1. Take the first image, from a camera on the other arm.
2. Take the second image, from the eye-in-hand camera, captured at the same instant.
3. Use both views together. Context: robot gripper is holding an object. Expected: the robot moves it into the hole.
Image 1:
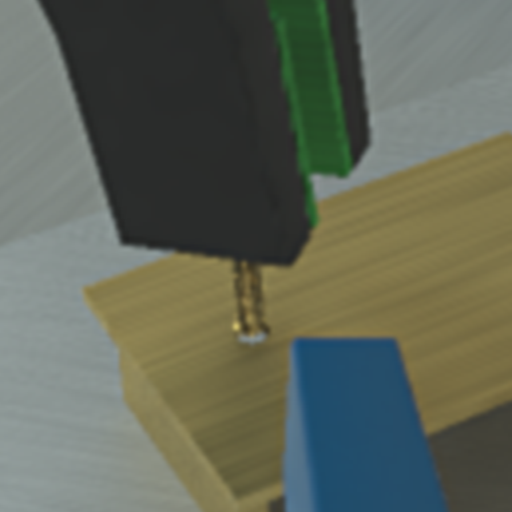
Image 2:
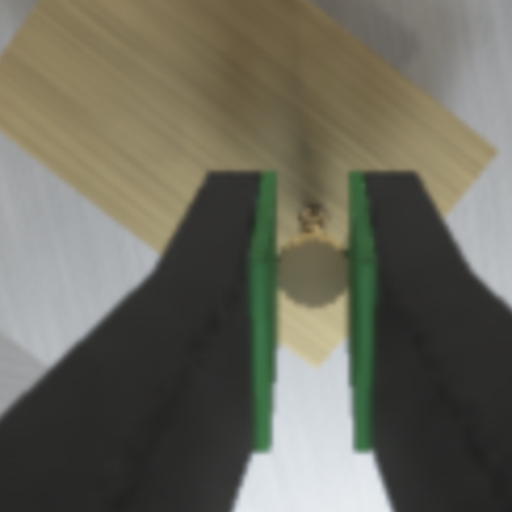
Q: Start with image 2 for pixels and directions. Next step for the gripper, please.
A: It's lined up and straight, so guide it straight in.
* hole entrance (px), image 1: (251, 330)
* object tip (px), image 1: (250, 328)
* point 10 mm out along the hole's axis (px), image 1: (248, 255)
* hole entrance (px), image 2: (313, 217)
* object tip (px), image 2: (312, 219)
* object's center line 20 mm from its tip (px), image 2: (313, 264)
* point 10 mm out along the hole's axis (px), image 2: (313, 237)
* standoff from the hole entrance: 0.2 mm
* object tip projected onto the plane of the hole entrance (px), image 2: (312, 219)
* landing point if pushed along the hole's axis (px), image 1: (250, 329)
